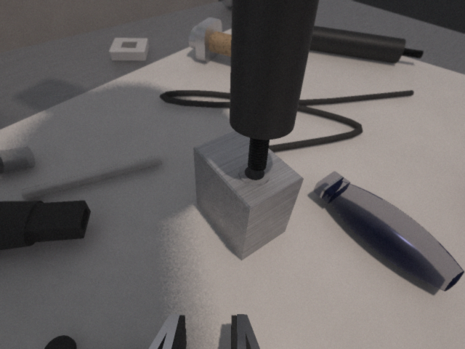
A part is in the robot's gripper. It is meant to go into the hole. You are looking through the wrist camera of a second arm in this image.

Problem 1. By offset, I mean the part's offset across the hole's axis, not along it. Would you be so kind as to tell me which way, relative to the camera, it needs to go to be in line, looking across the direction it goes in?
Toward the camera

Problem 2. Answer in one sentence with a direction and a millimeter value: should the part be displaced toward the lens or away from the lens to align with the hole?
It should be displaced 2.6 mm toward the lens.

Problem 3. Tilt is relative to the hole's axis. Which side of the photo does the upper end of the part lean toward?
The left.

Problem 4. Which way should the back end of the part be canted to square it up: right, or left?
It should be canted right.

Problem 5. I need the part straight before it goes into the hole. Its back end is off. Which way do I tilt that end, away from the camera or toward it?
Toward the camera.

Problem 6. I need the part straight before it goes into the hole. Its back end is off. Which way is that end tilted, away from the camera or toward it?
Away from the camera.
